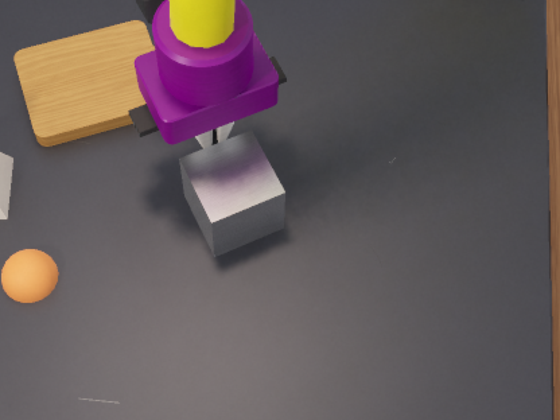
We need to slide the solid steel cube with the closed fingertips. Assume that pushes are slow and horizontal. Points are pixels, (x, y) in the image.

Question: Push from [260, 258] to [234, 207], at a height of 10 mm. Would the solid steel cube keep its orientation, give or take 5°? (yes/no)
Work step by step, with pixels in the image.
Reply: In the image, it goes mostly up.
The center of mass is at [232, 194]. Projected to the push's height, it's at [233, 205].
The push's line passes through the center of mass.
Pushing up, through the center of mass, slides it with almost no turn.
Answer: yes
